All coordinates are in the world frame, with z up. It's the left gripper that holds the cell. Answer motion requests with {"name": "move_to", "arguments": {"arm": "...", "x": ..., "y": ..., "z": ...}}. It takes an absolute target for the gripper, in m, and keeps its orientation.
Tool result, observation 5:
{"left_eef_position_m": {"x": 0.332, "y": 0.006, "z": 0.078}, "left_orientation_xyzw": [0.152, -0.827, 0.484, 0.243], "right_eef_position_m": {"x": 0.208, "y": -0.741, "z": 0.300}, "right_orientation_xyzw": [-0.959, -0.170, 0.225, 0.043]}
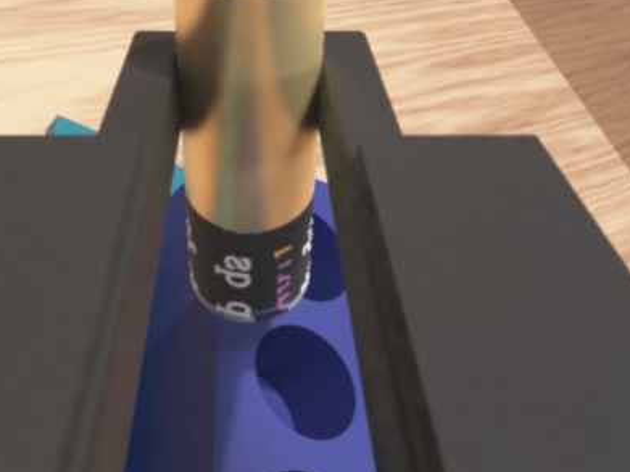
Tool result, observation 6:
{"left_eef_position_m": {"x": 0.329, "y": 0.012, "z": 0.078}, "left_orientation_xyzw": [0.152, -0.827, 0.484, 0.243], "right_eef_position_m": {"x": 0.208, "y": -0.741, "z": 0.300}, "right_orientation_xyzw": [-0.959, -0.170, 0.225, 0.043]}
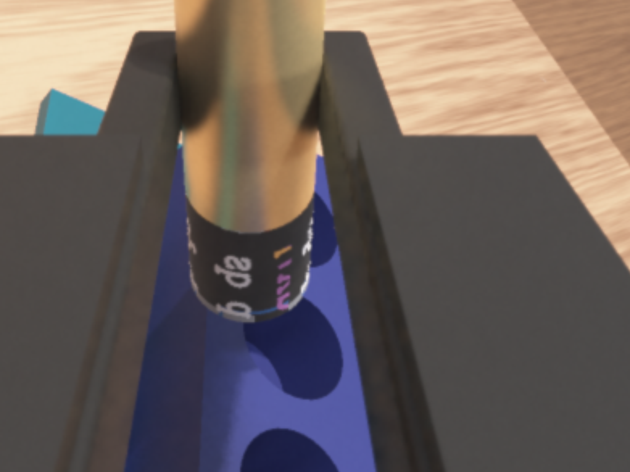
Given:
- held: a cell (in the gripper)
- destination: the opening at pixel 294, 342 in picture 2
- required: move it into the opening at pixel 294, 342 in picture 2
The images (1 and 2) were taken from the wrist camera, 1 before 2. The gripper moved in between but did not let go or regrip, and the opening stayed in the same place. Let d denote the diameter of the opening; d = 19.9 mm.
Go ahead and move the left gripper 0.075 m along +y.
{"name": "move_to", "arguments": {"arm": "left", "x": 0.329, "y": 0.087, "z": 0.078}}
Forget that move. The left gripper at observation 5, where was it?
{"x": 0.332, "y": 0.006, "z": 0.078}
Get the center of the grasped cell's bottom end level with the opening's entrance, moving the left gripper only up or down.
{"name": "move_to", "arguments": {"arm": "left", "x": 0.329, "y": 0.012, "z": 0.067}}
